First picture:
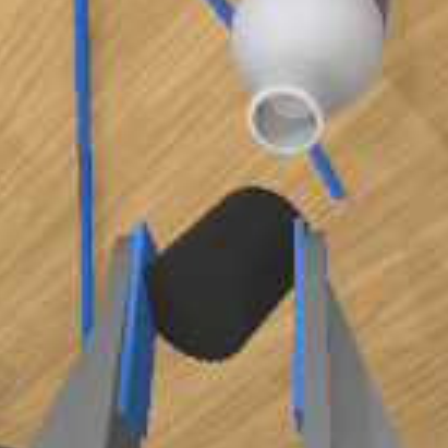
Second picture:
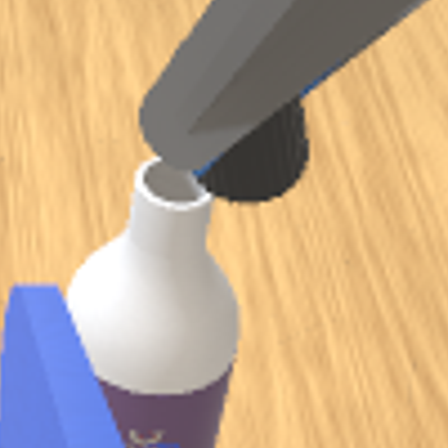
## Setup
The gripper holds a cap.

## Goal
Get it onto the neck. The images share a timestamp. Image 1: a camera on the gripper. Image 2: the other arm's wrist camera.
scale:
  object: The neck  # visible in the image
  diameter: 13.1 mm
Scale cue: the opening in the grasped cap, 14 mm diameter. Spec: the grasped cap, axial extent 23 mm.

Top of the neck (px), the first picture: [285, 122]
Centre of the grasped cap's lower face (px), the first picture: [265, 235]
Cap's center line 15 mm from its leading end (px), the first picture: [217, 283]
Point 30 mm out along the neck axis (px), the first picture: [255, 228]
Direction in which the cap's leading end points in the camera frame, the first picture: [0.41, -0.50, 0.76]
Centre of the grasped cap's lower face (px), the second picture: [249, 156]
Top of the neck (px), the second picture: [176, 181]
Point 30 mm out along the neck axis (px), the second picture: [202, 35]
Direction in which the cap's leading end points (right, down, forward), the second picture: [0.26, 0.64, 0.72]
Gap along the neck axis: 14.7 mm
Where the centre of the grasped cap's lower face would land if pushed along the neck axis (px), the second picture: [234, 225]
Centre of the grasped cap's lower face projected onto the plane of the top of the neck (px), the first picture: [278, 185]
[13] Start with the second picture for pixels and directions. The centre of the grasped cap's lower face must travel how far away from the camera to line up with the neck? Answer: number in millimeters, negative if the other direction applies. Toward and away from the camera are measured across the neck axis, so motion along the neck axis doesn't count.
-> 7.8
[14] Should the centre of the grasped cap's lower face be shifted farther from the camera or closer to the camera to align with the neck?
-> Farther
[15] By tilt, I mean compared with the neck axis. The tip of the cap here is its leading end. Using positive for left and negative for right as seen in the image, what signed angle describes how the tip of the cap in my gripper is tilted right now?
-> -13°
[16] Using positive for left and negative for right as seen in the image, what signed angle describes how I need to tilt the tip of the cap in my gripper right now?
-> 13°
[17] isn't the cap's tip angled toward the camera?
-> no
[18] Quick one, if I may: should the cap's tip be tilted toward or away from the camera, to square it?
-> Toward
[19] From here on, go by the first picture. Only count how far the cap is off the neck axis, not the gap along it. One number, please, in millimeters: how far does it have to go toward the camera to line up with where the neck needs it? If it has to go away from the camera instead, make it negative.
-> +12.9 mm
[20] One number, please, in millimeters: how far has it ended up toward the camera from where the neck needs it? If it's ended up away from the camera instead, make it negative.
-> -12.9 mm
